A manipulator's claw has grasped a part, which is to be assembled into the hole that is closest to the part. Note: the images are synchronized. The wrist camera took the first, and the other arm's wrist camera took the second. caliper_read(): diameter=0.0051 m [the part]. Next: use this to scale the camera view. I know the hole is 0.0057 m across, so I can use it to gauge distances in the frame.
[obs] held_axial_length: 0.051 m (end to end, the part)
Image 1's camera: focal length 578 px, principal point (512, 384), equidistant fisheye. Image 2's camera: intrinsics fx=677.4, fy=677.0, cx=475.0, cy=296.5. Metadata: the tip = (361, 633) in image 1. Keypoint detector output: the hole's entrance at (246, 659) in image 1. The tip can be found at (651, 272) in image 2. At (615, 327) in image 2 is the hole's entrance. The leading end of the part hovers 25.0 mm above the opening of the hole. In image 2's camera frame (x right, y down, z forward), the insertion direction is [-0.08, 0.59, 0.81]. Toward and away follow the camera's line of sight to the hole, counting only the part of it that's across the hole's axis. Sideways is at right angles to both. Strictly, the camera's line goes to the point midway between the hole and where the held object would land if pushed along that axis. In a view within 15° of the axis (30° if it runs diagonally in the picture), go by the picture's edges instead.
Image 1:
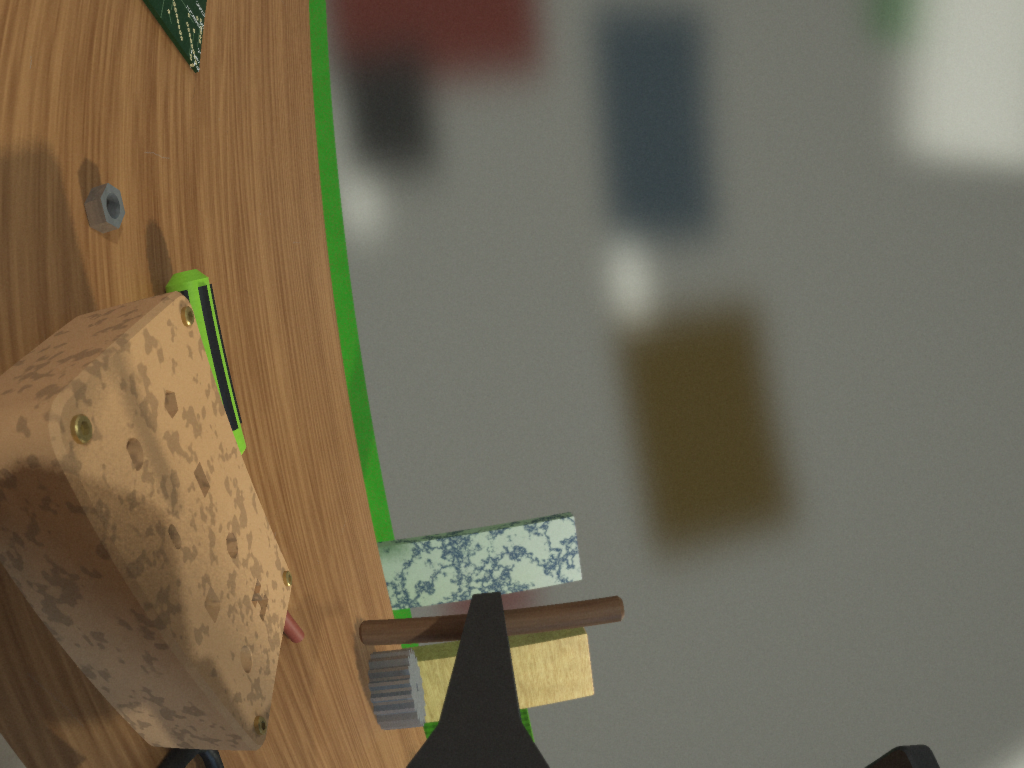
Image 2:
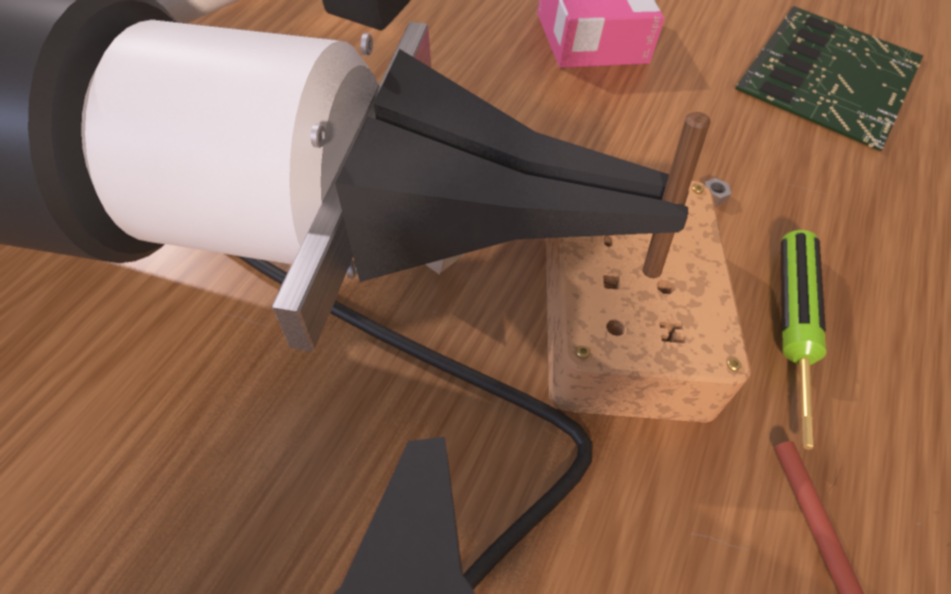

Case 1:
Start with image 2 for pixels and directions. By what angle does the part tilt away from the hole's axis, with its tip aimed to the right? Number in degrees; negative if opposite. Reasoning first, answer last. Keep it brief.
Tip at (651, 272)
50 mm back along its center line: (697, 120)
If it were straight, that would be at (720, 123)
The difference has a component of 22.3 px to the left
At about 4.96 px/mm, that's 22.3 / 4.96 = 4.5 mm
Its rear end leans asin(4.5 / 50) = 5° that way, so its tip points to the right
Answer: 5
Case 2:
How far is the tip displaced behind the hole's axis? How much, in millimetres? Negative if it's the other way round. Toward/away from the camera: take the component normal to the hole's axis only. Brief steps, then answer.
Image 2: tip at (651, 272), hole at (615, 327)
Image 1: tip at (361, 633), hole at (246, 659)
Let g be the gap along the axis, d the offset away from image 2's camera, and s the offset to the right in image 2
s ≈ 2.6 mm
In image 2 it looks 17.2 mm out along the axis: 0.6 g + 0.8 d - 0.01 s = 17.2
In image 1 it looks 23.2 mm out along the axis: 0.91 g - 0.19 d + 0.37 s = 23.2
Solving: g = 25.0 mm, d = 2.8 mm
Answer: 2.8
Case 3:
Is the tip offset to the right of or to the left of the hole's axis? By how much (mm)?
right, 2.6 mm
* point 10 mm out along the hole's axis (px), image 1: (291, 656)
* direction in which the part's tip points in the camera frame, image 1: [-0.99, 0.12, 0.00]
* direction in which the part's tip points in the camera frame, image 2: [0.02, 0.60, 0.80]
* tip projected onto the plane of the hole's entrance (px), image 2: (627, 324)
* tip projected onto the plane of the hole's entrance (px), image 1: (247, 642)
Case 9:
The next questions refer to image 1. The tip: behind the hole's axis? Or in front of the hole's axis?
behind
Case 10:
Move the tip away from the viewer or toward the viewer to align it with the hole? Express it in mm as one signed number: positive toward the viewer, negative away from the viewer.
1.1
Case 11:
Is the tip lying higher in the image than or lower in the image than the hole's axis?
higher
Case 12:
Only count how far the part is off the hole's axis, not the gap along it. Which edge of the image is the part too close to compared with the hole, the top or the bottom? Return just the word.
top
